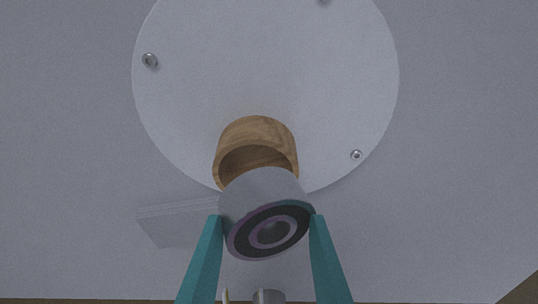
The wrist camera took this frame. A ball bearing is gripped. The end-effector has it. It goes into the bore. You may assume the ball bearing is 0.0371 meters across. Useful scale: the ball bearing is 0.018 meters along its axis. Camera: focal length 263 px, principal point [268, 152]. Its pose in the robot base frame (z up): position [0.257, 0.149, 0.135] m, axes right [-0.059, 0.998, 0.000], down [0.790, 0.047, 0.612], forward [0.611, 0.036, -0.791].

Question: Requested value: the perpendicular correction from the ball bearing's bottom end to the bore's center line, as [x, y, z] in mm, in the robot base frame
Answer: [2.4, -2.6, 0.0]
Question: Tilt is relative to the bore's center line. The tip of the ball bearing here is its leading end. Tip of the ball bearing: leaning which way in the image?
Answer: Left
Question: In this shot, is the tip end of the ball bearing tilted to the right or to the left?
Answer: It's tilted to the left.
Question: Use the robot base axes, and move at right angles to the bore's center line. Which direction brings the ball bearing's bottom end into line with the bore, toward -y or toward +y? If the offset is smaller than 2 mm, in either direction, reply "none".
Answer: -y
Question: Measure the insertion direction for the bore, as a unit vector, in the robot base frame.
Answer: [0.00, 0.00, -1.00]
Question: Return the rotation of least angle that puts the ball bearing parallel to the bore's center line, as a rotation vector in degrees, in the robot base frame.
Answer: [18, 0, 0]
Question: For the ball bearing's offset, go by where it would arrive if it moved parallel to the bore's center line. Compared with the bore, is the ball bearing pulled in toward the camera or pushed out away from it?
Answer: Pulled in
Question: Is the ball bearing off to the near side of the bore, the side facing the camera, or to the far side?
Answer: near
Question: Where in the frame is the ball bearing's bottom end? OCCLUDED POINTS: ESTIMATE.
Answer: [260, 199]
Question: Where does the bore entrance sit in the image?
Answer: [255, 174]
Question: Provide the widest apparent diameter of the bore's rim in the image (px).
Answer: 75 px
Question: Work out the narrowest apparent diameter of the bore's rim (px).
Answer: 55 px
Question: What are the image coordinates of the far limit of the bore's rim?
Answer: [254, 199]
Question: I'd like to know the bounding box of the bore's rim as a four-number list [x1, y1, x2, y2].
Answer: [218, 144, 292, 199]
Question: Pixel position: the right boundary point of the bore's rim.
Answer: [292, 176]
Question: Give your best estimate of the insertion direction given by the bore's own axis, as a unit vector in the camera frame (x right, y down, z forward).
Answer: [0.00, -0.61, 0.79]
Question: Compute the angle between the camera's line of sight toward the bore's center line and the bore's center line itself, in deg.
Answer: 43°
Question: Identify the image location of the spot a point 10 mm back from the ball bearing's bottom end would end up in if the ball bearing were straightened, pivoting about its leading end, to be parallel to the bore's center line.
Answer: [259, 217]
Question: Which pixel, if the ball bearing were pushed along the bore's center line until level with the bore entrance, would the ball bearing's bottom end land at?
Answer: [261, 171]
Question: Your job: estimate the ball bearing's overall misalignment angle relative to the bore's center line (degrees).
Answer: 18°
